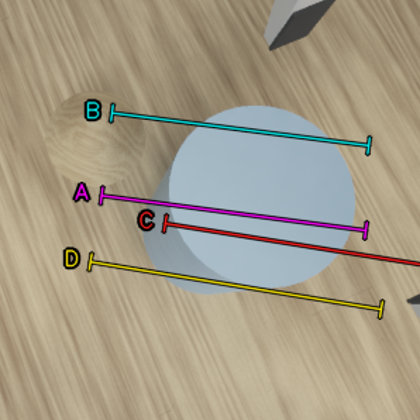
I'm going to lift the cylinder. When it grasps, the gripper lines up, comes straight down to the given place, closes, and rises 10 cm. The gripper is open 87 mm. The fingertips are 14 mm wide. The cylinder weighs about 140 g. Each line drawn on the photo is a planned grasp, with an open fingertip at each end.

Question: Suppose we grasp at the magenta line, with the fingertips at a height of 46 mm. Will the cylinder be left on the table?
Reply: No.
